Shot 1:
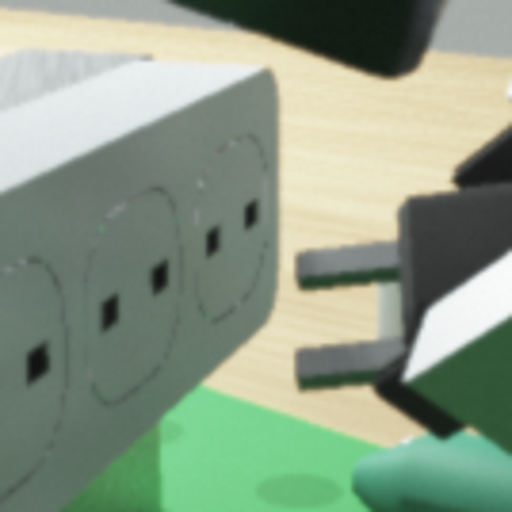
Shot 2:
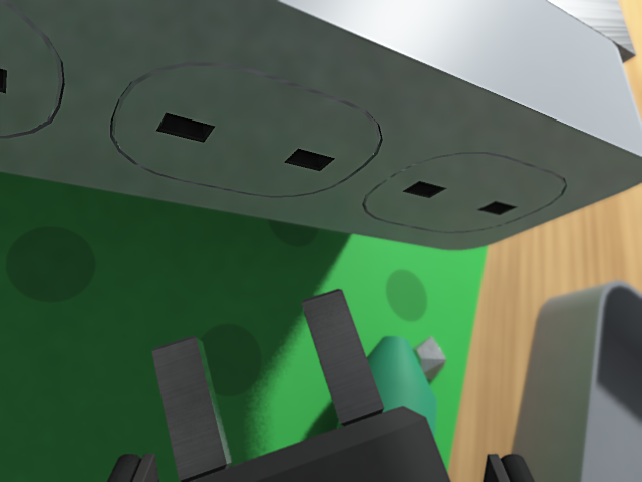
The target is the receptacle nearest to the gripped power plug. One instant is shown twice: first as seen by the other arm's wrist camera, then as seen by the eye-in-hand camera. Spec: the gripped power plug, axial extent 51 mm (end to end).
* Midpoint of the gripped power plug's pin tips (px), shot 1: (295, 319)
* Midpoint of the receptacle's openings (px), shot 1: (135, 294)
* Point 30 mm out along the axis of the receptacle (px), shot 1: (303, 311)
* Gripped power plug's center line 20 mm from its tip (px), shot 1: (416, 306)
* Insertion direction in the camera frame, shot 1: [-0.93, -0.09, 0.35]
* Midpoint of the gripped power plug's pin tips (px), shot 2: (250, 319)
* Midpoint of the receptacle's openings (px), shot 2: (251, 145)
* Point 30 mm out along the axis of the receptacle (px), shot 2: (253, 327)
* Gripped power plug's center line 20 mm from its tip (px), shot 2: (290, 460)
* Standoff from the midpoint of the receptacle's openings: 28.5 mm
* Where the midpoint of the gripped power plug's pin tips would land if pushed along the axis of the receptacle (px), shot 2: (249, 150)
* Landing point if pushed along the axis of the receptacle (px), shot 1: (136, 303)
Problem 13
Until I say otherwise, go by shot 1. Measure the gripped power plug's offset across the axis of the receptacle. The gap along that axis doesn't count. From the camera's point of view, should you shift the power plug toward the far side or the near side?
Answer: The near side
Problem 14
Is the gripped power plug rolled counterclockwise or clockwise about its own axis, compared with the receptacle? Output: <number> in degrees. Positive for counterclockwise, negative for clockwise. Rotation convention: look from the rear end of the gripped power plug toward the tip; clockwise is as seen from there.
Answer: 32
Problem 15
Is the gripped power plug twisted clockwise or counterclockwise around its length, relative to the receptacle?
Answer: Counterclockwise
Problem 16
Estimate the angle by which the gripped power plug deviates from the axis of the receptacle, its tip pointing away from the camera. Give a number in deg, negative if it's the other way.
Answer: -10
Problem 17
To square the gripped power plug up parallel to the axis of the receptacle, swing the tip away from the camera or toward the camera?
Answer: Away
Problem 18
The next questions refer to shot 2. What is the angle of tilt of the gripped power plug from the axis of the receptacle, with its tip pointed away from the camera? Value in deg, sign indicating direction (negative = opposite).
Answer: 2
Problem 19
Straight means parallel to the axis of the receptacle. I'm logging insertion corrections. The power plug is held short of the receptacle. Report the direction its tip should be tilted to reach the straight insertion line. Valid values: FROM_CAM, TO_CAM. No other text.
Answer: TO_CAM
